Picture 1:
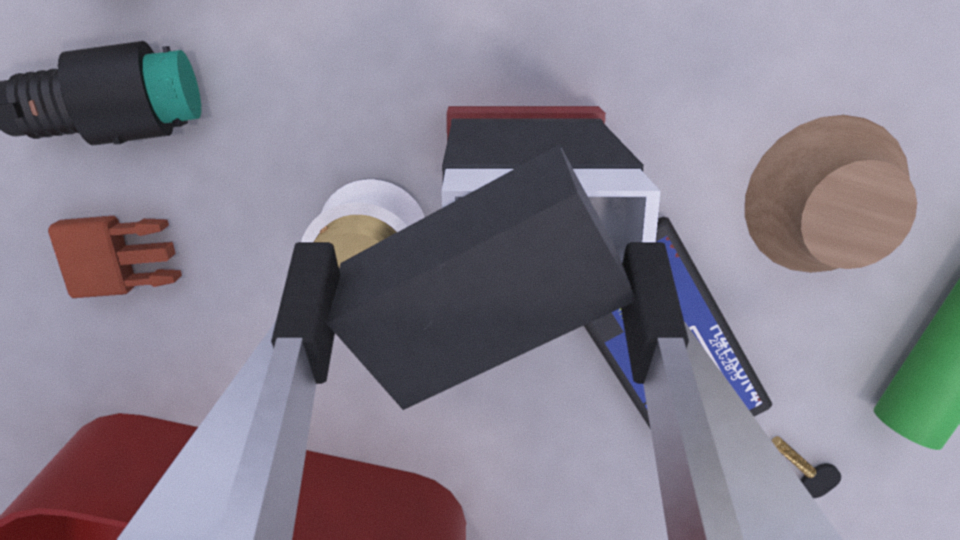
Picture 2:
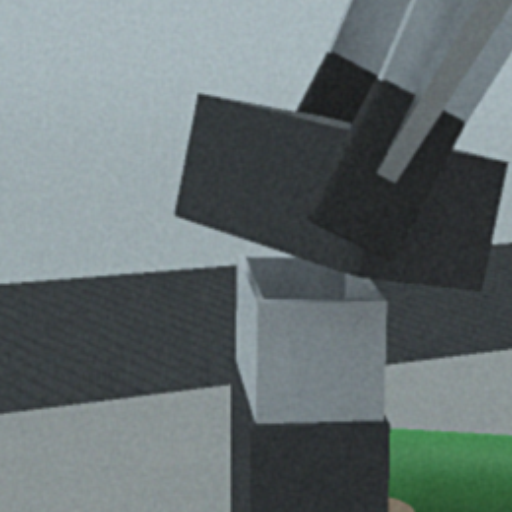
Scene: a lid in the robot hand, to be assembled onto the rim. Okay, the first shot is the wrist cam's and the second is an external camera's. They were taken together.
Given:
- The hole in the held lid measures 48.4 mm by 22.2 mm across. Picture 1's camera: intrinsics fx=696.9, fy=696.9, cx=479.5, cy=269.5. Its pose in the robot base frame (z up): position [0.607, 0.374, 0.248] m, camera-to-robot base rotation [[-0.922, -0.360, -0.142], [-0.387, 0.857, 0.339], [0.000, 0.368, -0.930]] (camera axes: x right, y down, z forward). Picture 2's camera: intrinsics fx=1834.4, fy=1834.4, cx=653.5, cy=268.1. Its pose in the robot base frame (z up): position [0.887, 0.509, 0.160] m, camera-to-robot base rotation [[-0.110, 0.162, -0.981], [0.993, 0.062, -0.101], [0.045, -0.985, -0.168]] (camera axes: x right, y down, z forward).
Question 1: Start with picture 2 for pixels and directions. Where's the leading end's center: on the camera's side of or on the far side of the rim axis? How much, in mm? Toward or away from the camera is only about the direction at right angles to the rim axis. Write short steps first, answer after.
Picture 2: leading end at (323, 253), rim at (307, 276)
Picture 1: leading end at (477, 252), rim at (549, 237)
Let g be the gap along the axis, d the offset away from picture 2's camera, and s the offset to the right in picture 2
s ≈ 2.7 mm
In picture 2 it looks 4.0 mm out along the axis: 0.98 g + 0.18 d = 4.0
In picture 1 it looks -15.6 mm across the axis (right is positive): 0.92 d - 0.4 s = -15.6
Solving: g = 7.0 mm, d = -15.8 mm
Answer: Camera's side, 15.8 mm
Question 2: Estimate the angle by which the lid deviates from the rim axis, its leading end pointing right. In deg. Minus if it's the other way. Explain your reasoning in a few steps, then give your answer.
Leading end at (323, 253)
20 mm back along its center line: (347, 137)
If it were straight, that would be at (325, 135)
The difference has a component of 21.8 px right
At about 6.04 px/mm, that's 21.8 / 6.04 = 3.6 mm
Its tail end leans asin(3.6 / 20) = 10° that way, so its leading end points left
Answer: -10
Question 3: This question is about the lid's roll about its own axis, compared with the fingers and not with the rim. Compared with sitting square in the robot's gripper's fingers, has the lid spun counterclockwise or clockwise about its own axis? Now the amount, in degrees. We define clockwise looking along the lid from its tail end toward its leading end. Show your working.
Across its leading end, its midline runs from (260, 245) to (383, 260)
Square in the fingers, that would run from (246, 239) to (399, 267)
So it's rolled about 30° counterclockwise
Answer: Counterclockwise, 30°
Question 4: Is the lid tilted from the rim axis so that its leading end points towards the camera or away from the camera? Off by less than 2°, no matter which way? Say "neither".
Towards
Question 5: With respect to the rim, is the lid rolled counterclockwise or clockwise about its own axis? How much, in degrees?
Counterclockwise, 30°
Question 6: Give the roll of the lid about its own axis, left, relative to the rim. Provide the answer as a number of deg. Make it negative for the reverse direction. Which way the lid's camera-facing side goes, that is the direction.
-30
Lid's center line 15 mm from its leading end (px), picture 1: (480, 291)
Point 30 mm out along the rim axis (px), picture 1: (564, 290)
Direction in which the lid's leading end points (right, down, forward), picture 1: [-0.05, -0.53, 0.84]
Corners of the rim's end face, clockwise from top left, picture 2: (237, 254), (350, 254), (386, 301), (257, 302)
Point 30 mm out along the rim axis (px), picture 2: (309, 108)
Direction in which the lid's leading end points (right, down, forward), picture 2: [-0.21, 0.98, 0.07]
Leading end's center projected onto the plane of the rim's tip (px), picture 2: (323, 293)
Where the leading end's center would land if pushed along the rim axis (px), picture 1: (477, 241)
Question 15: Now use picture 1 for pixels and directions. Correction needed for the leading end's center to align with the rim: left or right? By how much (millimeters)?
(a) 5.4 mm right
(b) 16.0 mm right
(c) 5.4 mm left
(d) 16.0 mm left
b
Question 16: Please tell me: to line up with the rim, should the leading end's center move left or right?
Right
